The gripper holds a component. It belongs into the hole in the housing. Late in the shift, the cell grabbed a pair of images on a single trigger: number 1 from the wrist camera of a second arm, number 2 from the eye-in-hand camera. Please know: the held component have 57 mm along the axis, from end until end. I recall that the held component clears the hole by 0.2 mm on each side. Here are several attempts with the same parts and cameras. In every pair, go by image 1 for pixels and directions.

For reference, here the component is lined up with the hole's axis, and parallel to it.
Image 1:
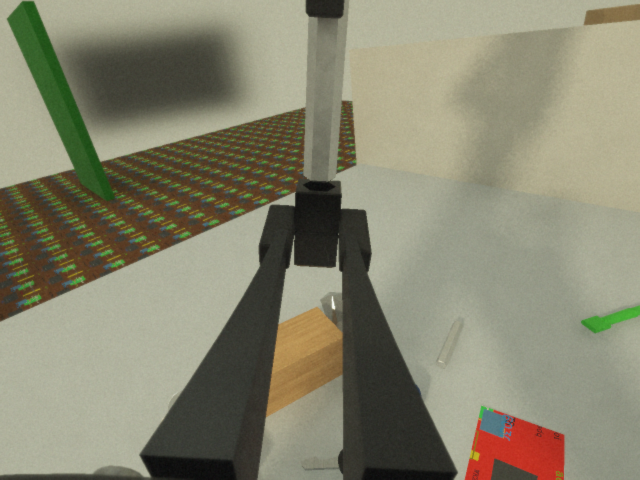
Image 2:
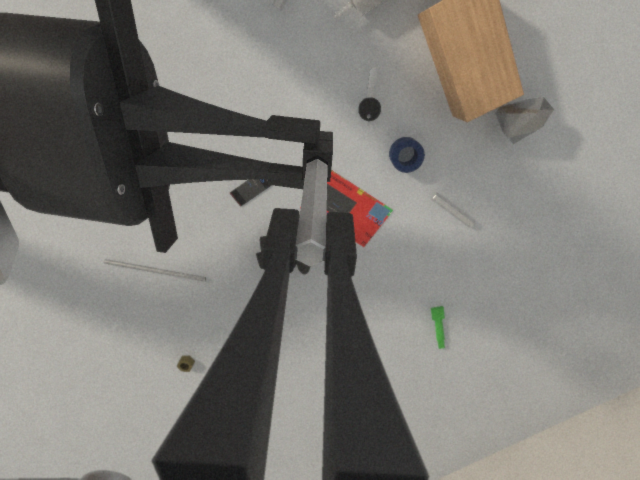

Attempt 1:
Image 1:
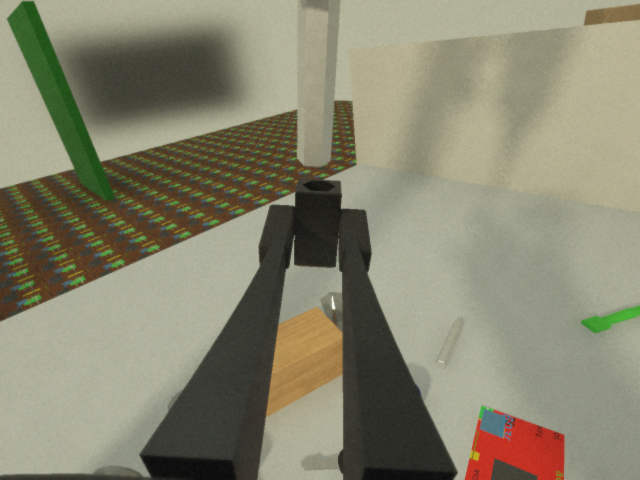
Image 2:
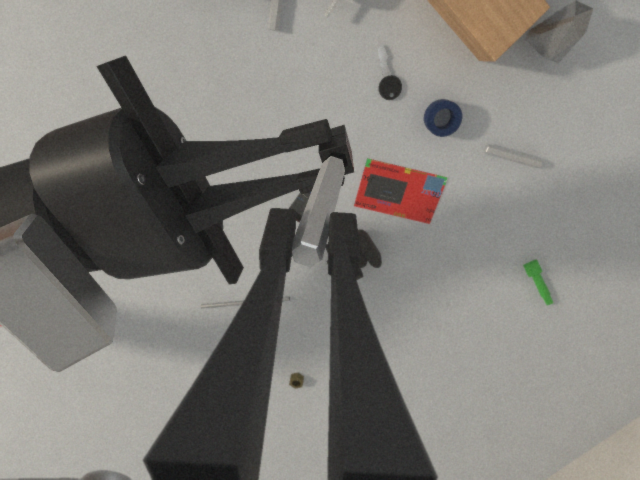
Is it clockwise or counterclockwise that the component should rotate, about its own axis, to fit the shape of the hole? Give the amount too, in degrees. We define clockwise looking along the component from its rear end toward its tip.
2 degrees counterclockwise
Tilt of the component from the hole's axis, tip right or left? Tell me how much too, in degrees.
1 degree right
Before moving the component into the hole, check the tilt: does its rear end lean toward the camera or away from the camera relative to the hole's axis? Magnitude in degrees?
9 degrees toward
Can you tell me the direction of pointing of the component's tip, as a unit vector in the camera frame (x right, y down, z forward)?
[-0.04, 0.80, 0.60]

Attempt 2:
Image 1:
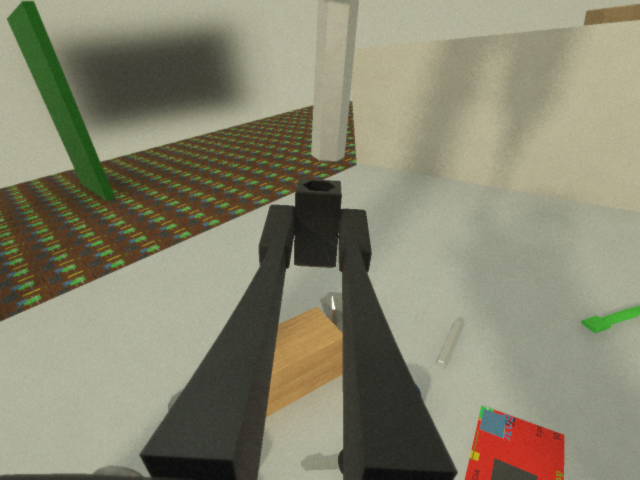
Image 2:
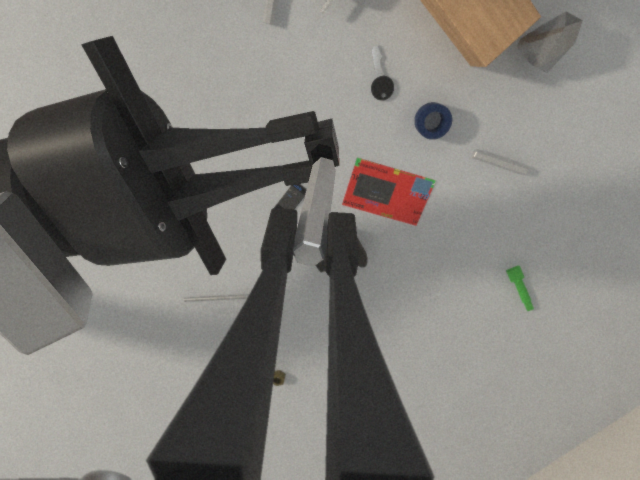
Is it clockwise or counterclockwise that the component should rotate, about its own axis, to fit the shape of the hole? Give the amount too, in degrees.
1 degree clockwise
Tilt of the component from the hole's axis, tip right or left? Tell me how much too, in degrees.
0 degrees
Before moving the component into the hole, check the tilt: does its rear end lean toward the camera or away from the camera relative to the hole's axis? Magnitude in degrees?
4 degrees toward
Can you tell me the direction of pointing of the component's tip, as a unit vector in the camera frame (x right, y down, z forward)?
[-0.06, 0.84, 0.54]

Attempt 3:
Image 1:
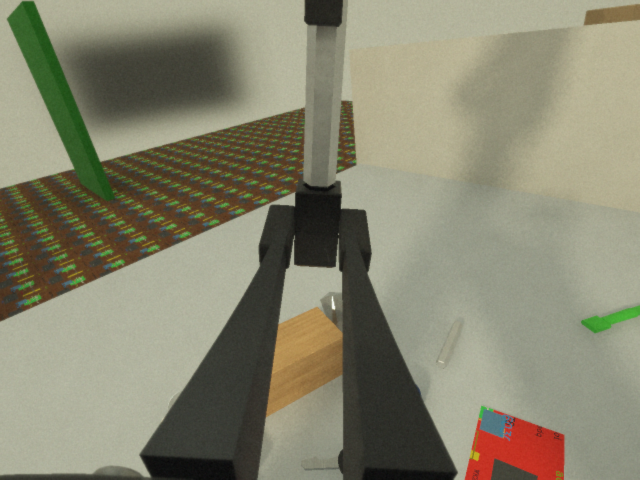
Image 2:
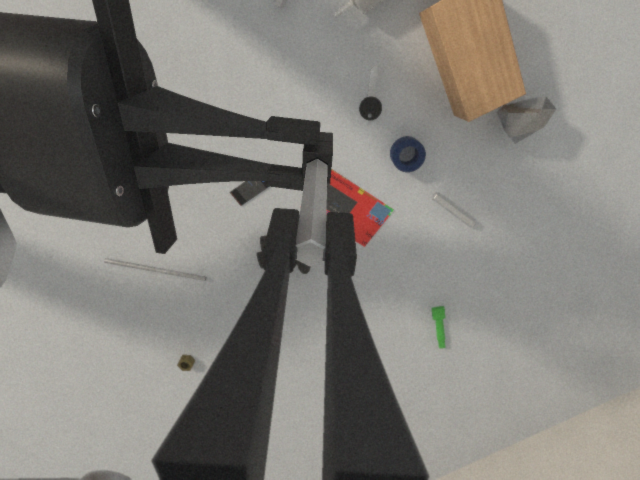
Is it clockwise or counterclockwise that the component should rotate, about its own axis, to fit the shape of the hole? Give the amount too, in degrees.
0 degrees
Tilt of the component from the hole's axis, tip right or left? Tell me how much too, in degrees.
0 degrees
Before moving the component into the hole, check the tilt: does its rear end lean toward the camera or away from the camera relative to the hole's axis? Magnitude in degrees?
0 degrees
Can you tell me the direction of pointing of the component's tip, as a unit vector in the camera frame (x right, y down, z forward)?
[-0.05, 0.88, 0.47]
